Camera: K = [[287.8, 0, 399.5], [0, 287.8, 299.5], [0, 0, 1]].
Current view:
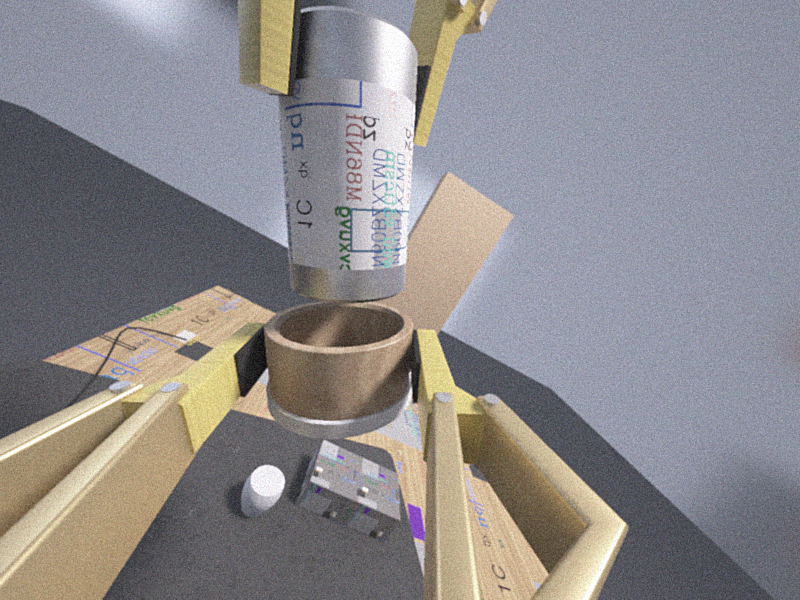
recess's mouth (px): [342, 320]
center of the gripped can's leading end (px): [349, 287]
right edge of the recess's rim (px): [399, 319]
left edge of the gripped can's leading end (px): [296, 287]
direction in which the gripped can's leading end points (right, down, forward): [-0.05, 0.95, 0.31]

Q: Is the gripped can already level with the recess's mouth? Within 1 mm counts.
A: no
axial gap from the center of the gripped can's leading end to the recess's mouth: 14.8 mm
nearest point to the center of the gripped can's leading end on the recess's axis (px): [341, 290]
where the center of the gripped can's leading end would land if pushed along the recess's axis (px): [349, 314]

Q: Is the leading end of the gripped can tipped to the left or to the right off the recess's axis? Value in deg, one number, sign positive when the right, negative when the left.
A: 0

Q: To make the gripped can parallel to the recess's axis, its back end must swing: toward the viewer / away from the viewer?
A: away

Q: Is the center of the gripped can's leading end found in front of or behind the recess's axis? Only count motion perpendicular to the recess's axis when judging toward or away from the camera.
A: behind

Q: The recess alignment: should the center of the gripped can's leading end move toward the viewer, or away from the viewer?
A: toward
